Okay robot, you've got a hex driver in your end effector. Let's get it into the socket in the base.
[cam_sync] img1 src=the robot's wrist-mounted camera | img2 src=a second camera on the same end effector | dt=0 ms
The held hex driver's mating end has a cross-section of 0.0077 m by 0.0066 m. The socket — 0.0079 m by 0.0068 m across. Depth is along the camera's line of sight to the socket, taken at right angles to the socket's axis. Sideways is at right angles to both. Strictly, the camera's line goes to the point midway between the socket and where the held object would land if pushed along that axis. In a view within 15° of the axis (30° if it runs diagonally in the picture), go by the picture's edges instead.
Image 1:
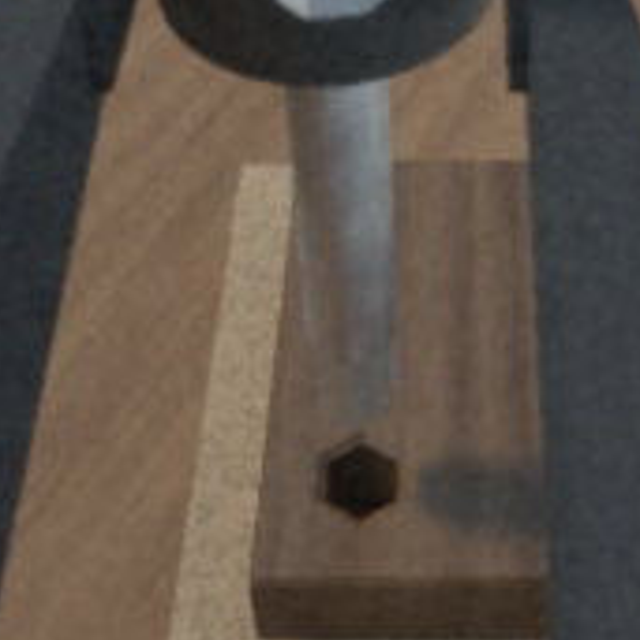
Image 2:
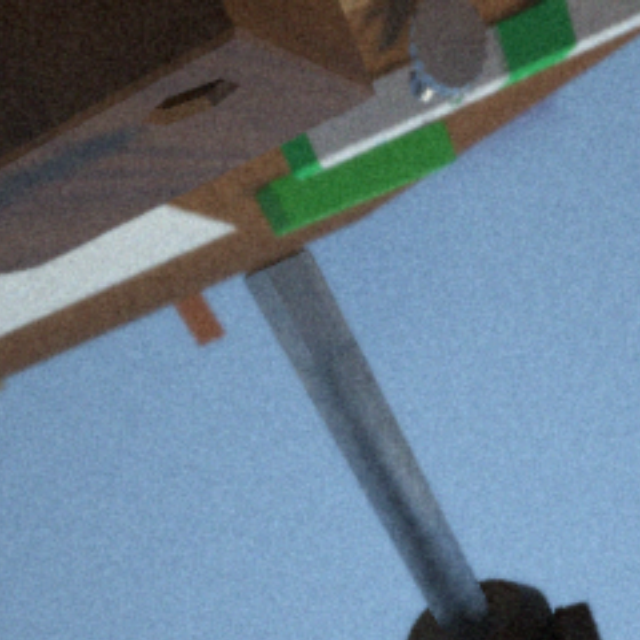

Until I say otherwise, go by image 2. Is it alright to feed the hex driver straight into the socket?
Yes. It's lined up and straight, so guide it straight in.
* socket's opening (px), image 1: (361, 475)
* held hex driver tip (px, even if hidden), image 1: (356, 394)
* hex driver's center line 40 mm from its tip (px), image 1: (335, 69)
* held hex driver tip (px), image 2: (274, 259)
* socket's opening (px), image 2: (191, 103)
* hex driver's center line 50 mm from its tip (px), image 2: (473, 632)
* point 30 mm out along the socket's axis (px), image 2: (358, 416)
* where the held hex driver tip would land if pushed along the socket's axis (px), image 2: (191, 103)
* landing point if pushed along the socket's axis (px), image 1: (361, 475)
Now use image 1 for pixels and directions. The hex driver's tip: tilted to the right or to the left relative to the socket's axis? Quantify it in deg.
0 degrees
